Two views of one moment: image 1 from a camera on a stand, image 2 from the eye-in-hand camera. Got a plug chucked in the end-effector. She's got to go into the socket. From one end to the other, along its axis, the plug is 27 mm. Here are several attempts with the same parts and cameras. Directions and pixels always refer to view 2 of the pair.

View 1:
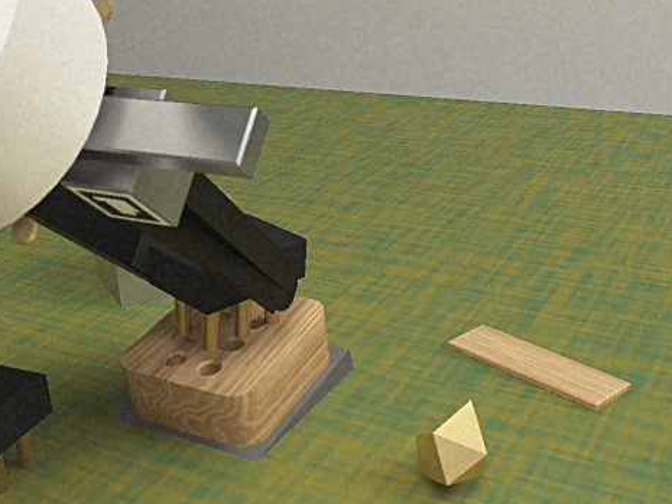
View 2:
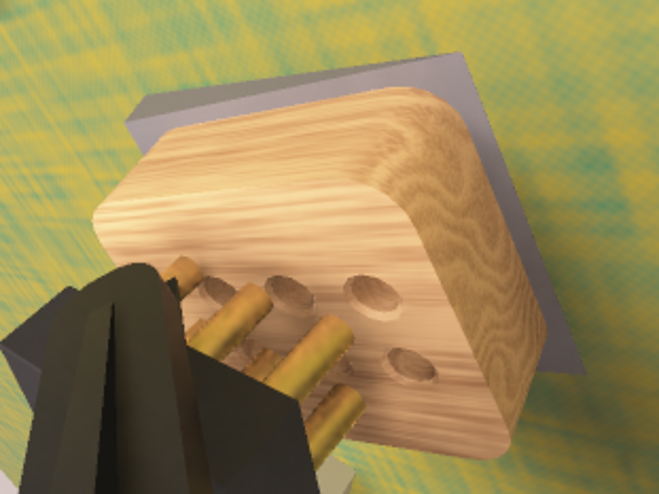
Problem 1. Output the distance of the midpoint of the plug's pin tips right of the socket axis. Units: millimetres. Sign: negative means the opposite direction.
-4.7
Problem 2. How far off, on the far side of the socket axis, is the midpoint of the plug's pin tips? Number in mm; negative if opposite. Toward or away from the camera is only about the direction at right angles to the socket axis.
1.0
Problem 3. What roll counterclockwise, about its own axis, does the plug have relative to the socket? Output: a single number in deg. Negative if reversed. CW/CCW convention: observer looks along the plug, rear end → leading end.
-15
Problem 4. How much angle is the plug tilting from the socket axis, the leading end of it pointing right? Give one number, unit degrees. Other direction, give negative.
10
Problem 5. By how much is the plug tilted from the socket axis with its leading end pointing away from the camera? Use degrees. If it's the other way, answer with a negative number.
-3
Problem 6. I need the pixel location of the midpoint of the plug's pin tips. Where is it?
[266, 330]
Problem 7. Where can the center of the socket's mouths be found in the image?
[309, 330]
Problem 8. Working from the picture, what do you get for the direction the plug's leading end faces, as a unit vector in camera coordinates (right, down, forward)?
[0.67, -0.55, 0.49]

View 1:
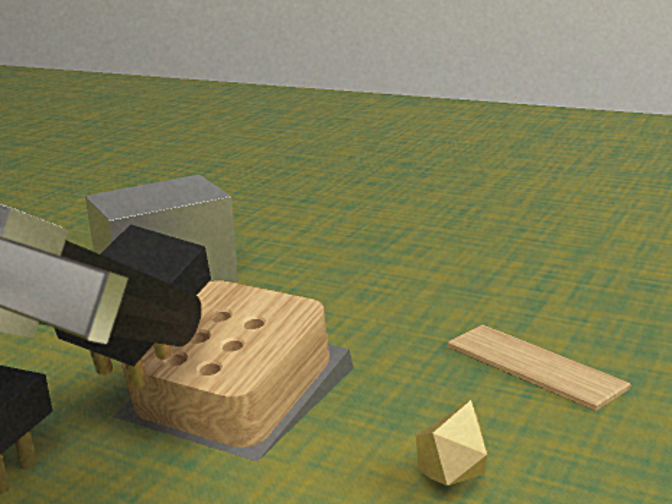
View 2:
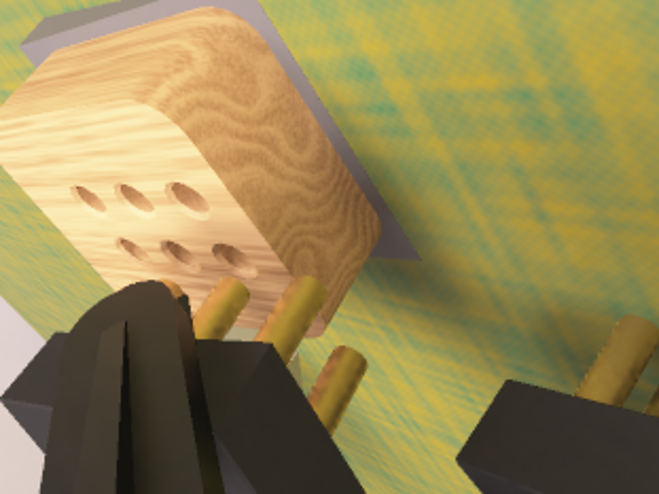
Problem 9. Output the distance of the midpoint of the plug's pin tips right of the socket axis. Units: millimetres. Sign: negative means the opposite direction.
18.7
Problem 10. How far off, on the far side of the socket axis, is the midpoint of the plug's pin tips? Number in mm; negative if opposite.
-7.8
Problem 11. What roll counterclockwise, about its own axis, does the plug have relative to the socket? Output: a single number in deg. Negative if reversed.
0
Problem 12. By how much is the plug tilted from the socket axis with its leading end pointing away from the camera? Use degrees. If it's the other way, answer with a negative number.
10
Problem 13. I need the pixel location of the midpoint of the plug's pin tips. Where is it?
[255, 322]
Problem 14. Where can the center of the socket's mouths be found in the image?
[157, 229]
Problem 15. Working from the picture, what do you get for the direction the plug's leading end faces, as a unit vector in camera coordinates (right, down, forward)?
[0.53, -0.62, 0.57]
